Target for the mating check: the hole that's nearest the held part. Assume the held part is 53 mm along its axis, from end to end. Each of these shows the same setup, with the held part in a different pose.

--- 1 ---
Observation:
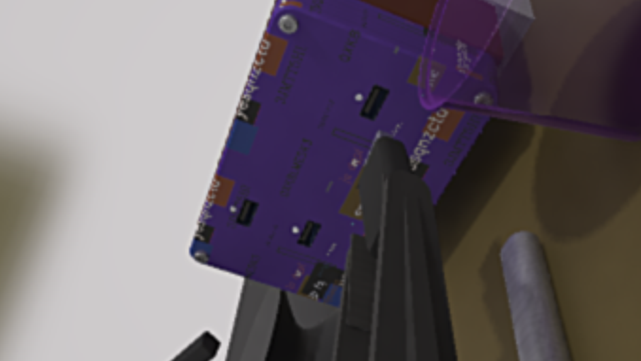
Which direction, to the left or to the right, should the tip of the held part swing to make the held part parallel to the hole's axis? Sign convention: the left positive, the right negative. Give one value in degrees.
-6
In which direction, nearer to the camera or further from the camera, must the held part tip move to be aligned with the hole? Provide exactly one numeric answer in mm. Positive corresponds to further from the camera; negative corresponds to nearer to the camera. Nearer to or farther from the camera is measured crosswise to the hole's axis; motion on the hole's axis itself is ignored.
+1
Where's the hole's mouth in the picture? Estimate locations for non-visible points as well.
(374, 102)
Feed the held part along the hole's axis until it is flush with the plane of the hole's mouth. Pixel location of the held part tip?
(382, 101)
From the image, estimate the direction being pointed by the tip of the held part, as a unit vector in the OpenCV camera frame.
[-0.07, -0.40, 0.92]

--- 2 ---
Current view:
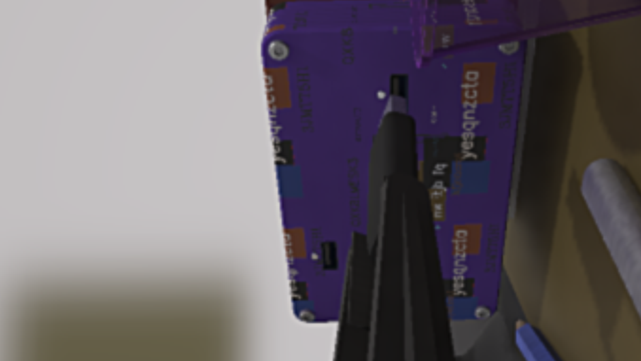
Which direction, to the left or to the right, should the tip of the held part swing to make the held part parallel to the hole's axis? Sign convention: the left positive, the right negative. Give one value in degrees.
+2
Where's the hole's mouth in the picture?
(399, 94)
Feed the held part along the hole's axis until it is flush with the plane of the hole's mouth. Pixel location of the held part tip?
(390, 94)
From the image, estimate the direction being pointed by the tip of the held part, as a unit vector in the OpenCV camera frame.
[0.02, -0.62, 0.78]

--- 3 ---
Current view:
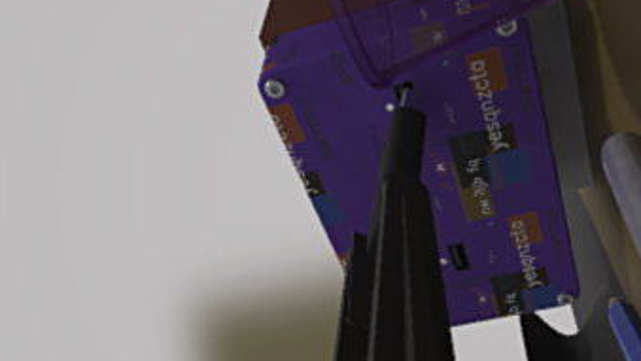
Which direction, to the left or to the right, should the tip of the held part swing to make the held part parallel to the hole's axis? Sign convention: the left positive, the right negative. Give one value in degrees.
+6
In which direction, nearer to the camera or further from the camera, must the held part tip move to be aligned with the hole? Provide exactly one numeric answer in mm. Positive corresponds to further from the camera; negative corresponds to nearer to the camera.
0
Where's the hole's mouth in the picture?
(407, 102)
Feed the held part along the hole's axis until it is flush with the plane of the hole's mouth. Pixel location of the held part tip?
(407, 102)
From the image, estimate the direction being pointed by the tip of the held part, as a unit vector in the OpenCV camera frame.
[0.12, -0.66, 0.74]

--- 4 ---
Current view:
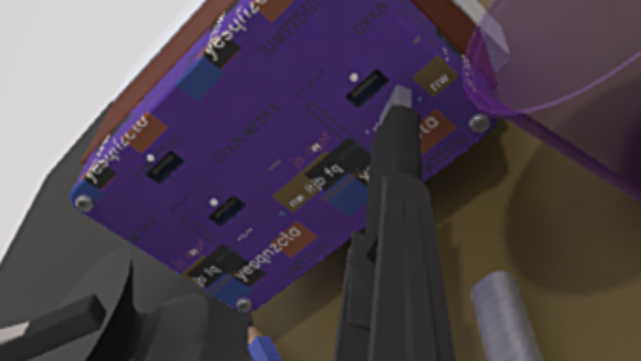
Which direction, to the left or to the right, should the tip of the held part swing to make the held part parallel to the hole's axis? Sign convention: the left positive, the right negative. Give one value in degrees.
+3
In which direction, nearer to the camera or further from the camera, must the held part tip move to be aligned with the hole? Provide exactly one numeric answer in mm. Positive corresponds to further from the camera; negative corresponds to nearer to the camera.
-2
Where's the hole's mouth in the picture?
(367, 88)
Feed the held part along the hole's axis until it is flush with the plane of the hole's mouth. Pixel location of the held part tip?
(395, 95)
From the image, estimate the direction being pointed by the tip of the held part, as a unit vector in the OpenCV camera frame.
[0.04, -0.68, 0.73]

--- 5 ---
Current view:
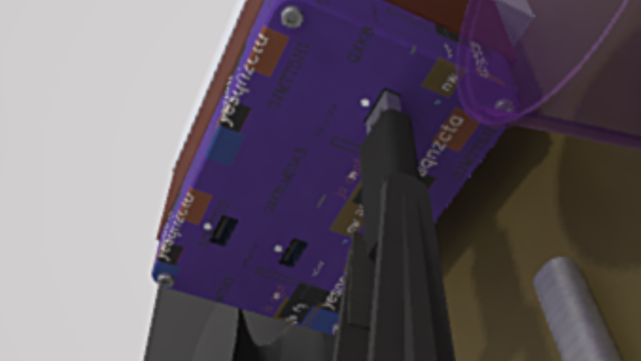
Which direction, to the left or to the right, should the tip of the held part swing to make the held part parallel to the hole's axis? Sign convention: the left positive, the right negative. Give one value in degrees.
0
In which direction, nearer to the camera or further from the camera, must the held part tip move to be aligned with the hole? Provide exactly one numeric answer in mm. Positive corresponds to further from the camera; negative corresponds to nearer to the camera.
0
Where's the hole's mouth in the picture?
(381, 109)
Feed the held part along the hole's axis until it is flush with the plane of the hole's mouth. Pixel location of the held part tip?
(382, 109)
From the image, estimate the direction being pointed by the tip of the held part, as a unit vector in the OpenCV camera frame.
[-0.04, -0.64, 0.76]

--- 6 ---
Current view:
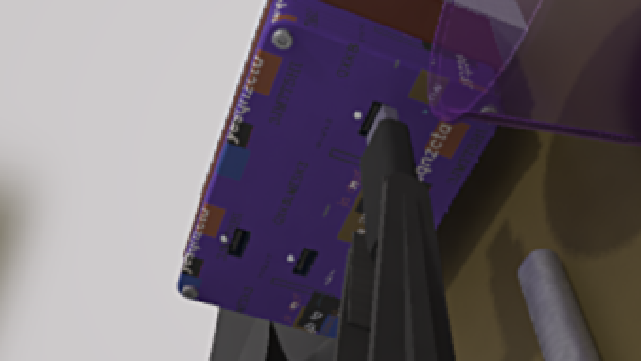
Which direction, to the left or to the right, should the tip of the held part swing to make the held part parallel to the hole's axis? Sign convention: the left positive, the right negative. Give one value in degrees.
-3
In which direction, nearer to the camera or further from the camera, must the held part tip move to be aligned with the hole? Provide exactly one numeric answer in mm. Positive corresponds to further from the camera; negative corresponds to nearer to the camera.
+6
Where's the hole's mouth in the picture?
(373, 120)
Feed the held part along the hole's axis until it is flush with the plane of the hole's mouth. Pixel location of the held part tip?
(380, 103)
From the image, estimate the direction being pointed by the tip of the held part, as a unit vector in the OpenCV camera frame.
[-0.05, -0.56, 0.83]

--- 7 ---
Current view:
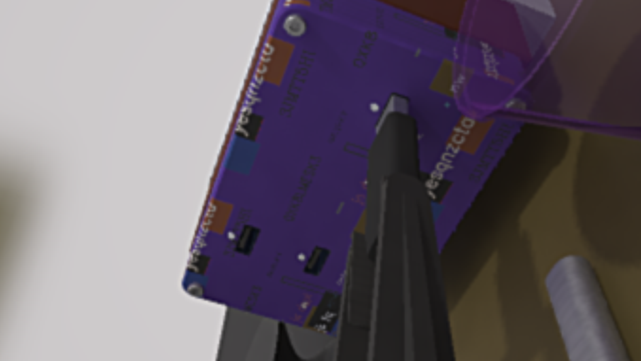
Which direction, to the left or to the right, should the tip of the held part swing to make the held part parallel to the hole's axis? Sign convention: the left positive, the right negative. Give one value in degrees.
0
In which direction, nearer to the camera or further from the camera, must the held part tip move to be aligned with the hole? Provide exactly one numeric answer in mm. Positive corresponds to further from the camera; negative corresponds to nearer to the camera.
0
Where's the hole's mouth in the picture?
(391, 113)
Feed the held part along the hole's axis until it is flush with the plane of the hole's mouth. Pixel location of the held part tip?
(391, 113)
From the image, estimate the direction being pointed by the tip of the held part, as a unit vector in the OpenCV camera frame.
[0.02, -0.62, 0.78]

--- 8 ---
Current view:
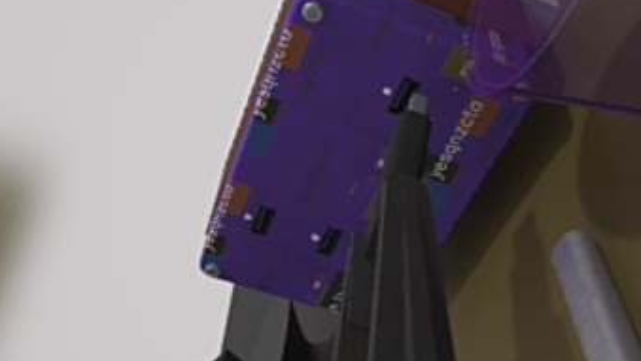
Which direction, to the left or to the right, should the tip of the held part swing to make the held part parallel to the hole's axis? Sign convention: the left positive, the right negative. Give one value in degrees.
+8
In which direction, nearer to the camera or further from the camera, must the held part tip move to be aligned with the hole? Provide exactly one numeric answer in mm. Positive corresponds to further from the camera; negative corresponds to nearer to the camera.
+2
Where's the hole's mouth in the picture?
(403, 97)
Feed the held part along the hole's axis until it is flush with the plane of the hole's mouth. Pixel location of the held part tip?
(413, 89)
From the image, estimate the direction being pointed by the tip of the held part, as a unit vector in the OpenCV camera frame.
[0.16, -0.63, 0.76]
